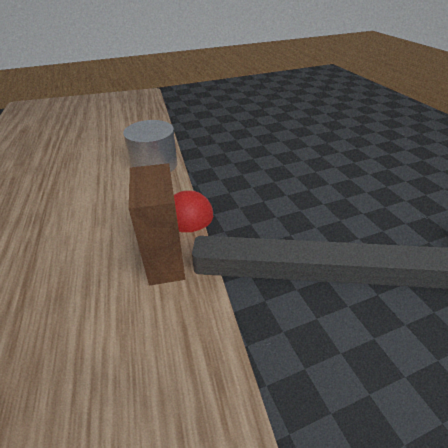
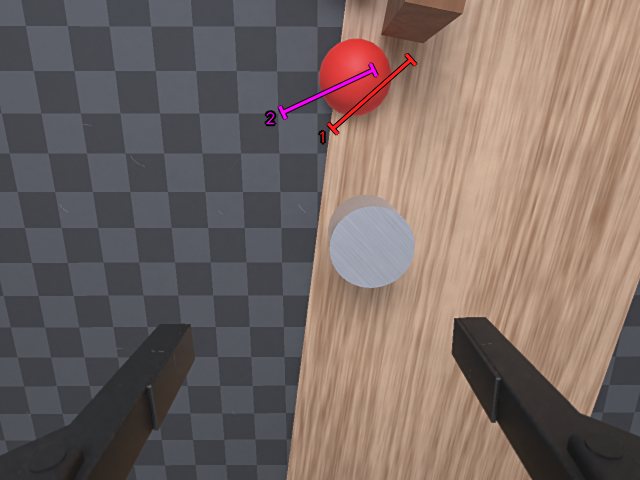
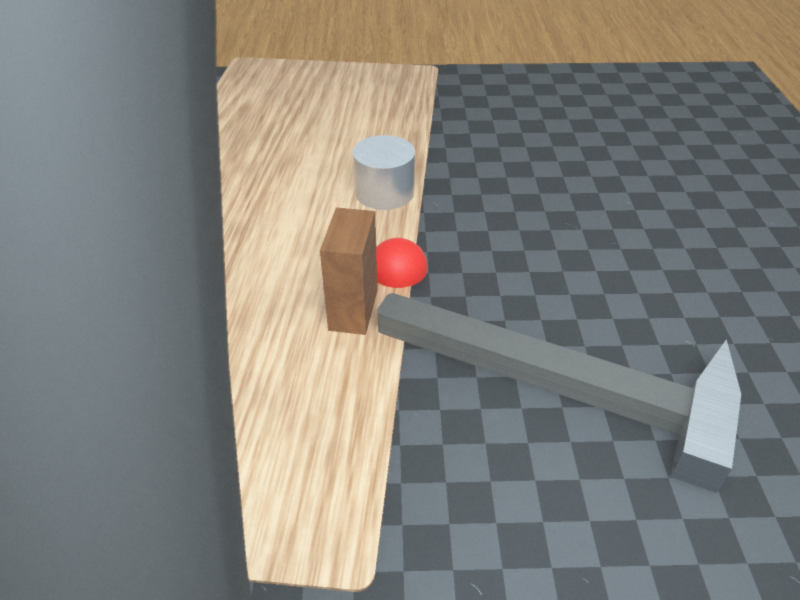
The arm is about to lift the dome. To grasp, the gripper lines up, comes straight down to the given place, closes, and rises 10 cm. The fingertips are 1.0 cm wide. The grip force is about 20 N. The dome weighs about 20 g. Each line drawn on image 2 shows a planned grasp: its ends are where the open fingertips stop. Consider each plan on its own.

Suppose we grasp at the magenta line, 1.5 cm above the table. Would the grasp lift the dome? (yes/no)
no

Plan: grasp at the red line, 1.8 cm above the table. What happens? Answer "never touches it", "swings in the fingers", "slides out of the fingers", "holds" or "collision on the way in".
collision on the way in
